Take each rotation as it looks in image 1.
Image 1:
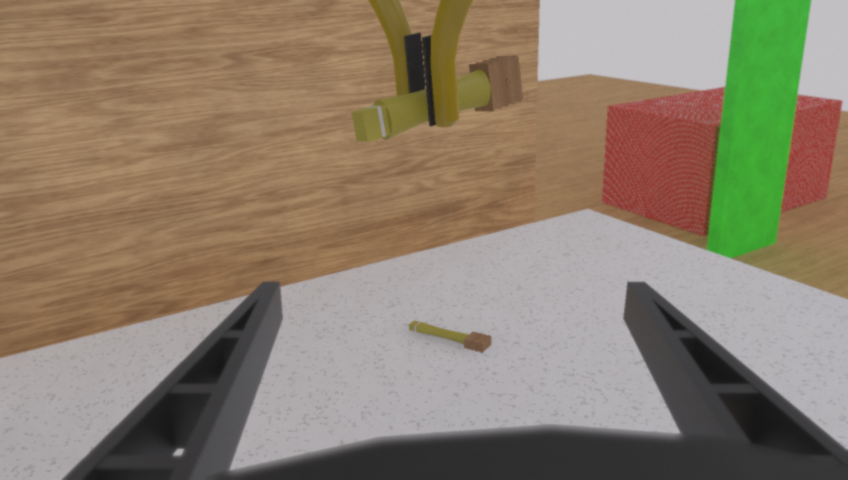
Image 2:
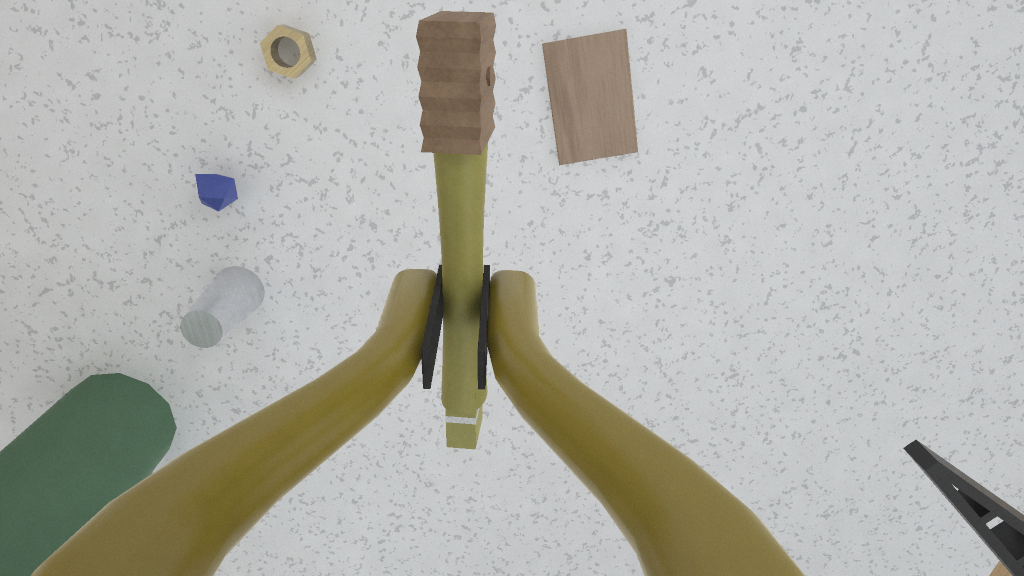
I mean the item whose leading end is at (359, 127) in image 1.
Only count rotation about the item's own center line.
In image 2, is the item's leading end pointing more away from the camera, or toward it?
away
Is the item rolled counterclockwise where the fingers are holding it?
yes
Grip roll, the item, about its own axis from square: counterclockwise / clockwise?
counterclockwise
